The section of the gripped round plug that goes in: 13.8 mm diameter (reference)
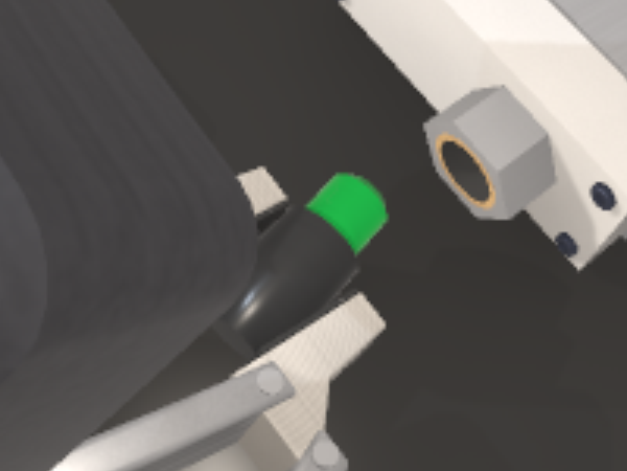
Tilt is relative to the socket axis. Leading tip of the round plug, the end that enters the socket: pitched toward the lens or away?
Away

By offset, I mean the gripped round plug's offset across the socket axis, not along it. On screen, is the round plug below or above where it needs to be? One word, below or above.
above

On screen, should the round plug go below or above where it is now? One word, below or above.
below

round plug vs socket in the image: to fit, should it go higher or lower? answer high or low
low

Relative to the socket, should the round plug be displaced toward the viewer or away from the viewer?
Toward the viewer

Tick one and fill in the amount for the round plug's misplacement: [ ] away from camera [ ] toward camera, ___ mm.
Away from camera, 12 mm

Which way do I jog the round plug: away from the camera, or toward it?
toward

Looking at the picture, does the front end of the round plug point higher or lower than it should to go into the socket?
higher
